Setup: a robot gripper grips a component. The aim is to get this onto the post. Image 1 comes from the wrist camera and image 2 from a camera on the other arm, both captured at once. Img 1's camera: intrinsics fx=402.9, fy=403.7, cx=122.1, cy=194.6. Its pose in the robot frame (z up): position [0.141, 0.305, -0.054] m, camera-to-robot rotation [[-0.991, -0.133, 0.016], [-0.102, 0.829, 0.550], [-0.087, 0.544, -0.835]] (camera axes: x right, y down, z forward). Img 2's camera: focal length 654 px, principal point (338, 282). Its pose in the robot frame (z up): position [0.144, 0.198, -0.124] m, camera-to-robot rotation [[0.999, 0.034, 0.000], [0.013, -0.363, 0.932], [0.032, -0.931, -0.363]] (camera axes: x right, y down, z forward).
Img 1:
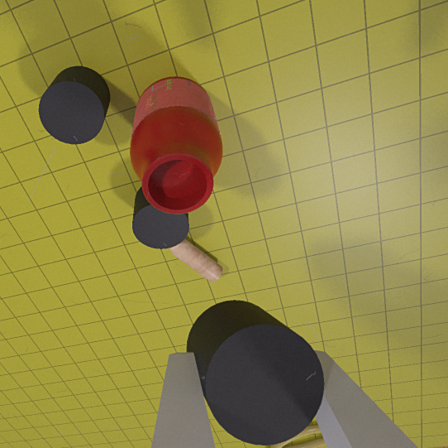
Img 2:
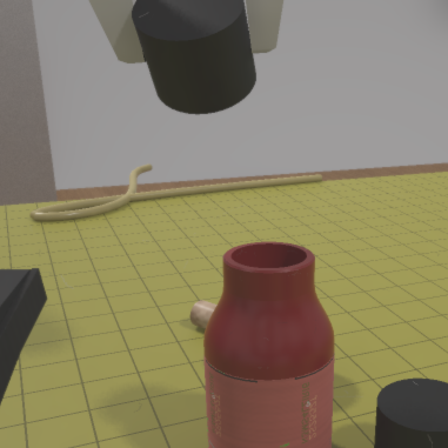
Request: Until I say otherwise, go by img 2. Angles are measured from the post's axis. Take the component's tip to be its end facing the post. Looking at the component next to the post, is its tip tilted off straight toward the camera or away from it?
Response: Its tip is tilted off away from the camera.

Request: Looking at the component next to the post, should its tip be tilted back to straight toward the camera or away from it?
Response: Its tip should be tilted back toward the camera.

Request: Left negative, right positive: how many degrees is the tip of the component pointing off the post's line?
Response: 8°

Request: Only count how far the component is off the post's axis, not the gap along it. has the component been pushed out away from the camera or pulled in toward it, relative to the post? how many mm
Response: pushed out away from the camera, 34.4 mm

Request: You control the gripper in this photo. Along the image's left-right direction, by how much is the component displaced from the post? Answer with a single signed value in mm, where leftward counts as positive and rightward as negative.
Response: +18.2 mm
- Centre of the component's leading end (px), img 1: (234, 348)
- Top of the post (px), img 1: (177, 185)
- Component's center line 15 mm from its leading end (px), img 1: (250, 367)
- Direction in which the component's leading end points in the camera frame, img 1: [-0.04, 0.01, 1.00]
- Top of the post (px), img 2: (269, 255)
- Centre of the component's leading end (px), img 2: (206, 80)
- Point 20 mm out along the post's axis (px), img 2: (268, 191)
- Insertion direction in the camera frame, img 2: [-0.03, 0.93, 0.36]
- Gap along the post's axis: 48.0 mm
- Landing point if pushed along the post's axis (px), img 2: (212, 224)
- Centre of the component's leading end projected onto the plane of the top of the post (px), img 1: (218, 253)

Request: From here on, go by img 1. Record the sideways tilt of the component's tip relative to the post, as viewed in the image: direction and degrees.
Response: Left, 13°
